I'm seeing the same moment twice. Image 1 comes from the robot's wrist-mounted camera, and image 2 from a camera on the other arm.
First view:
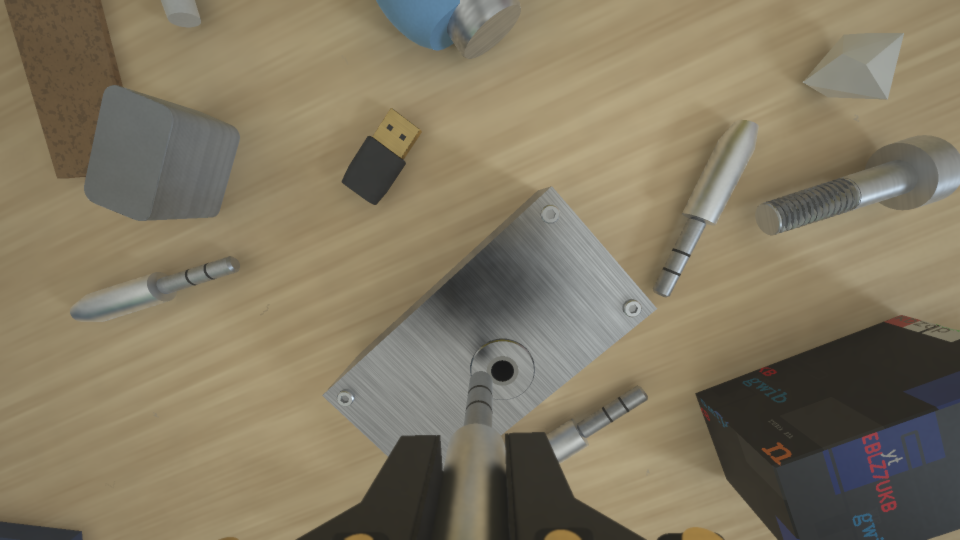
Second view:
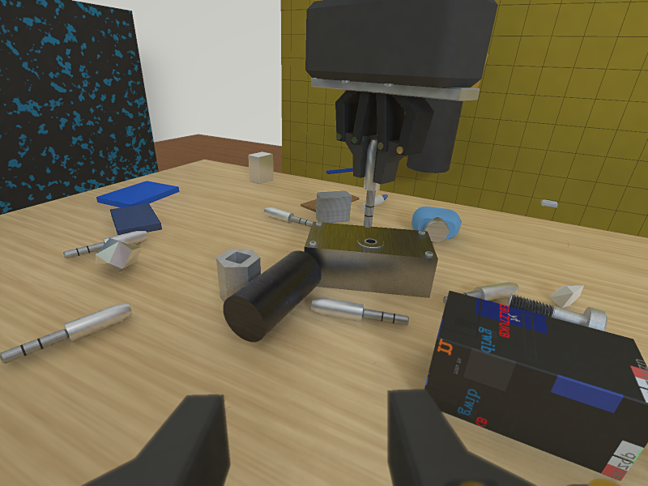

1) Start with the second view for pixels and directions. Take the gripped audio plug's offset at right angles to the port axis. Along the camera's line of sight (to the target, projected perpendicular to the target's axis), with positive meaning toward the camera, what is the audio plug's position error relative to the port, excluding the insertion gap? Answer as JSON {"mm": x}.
{"mm": -5.3}

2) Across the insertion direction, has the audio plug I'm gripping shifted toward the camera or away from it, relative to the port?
It has shifted away from the camera.

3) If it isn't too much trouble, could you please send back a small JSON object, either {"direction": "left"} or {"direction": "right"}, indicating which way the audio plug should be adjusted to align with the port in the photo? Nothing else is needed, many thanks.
{"direction": "right"}

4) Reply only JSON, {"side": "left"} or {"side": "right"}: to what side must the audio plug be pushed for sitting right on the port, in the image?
{"side": "right"}
